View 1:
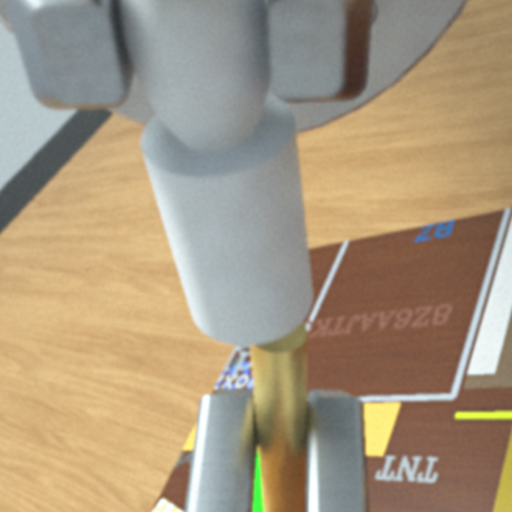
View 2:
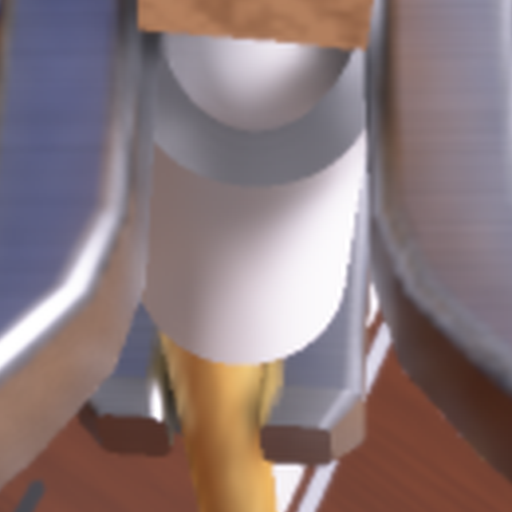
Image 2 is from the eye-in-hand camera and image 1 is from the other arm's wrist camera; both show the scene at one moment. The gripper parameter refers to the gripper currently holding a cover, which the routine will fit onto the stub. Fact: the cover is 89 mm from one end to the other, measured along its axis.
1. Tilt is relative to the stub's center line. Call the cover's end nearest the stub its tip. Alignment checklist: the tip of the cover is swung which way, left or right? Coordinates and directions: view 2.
left
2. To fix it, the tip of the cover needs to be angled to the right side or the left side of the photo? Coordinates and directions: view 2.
It needs to be angled to the right side.
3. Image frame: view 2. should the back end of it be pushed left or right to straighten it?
left
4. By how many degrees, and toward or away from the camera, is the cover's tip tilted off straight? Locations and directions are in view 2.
4 degrees, toward the camera.
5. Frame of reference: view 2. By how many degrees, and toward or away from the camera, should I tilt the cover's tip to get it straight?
4 degrees, away from the camera.
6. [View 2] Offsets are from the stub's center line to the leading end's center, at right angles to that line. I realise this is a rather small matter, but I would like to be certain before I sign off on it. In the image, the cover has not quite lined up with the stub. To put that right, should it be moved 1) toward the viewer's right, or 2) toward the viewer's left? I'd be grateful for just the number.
2
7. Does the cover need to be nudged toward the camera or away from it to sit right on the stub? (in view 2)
Away from it
